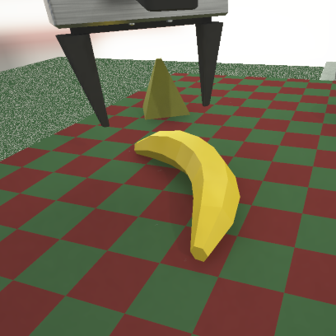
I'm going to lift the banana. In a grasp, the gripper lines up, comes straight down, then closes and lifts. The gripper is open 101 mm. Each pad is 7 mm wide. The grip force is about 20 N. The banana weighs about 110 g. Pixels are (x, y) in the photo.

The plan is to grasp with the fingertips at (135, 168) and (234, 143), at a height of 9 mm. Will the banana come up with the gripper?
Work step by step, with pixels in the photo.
Way in: clear.
The fingers overlap it by 21 mm from their tips.
Width at the pads: 35 mm
Once gripped, the pads press on it about 10° from head-on.
Weight: about 110 g
Center of mass: (194, 169), 38 mm horizontally from the middle of where it's gripped
The pads can hold that.
Answer: Yes.
